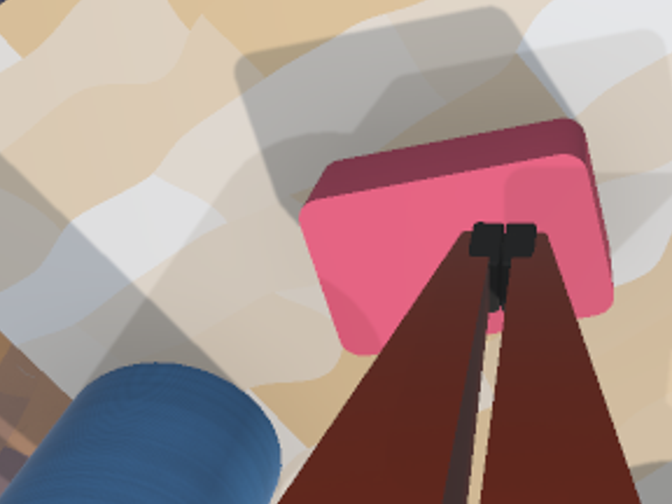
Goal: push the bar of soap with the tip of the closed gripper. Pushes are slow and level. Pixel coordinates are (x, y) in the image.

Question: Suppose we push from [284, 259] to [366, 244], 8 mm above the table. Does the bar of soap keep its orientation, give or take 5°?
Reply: Yes.
